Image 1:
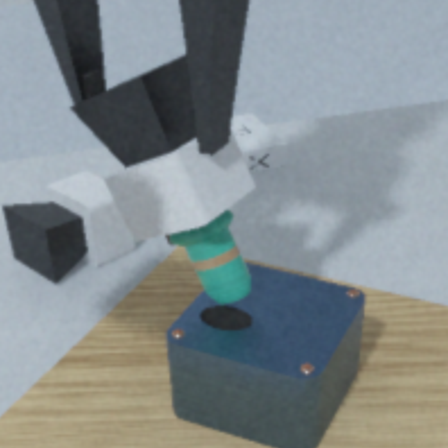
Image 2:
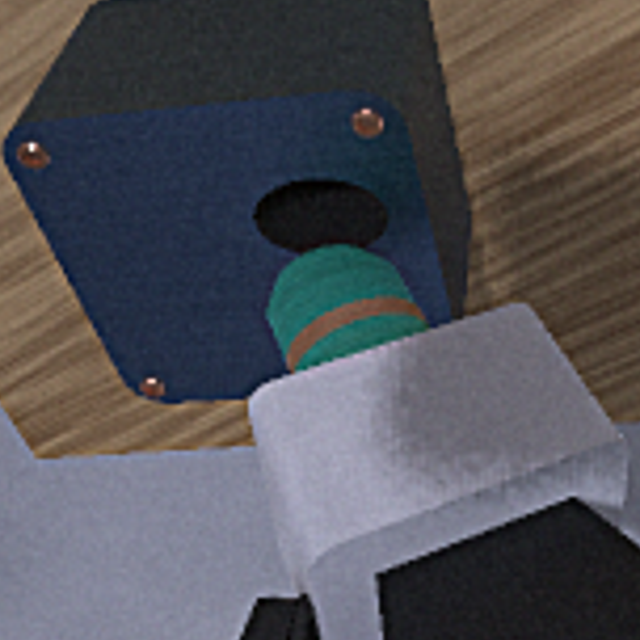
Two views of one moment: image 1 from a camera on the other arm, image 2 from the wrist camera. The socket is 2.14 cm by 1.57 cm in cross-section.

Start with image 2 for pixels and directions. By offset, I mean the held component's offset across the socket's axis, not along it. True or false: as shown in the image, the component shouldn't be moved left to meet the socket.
False
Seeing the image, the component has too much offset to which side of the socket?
The right
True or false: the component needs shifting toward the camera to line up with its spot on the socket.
True
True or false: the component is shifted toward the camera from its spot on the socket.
False
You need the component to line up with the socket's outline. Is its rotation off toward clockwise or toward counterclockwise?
It's off toward clockwise.
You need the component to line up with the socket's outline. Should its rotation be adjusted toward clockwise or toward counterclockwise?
It should be adjusted toward counterclockwise.
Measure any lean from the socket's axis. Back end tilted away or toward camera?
toward
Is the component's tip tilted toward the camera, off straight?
No.
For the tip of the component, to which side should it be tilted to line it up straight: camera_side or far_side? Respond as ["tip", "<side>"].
["tip", "camera_side"]
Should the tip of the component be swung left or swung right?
It should be swung right.
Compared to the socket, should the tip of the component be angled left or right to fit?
Right.
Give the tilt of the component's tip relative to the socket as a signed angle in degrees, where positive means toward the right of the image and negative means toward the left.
-25.3°
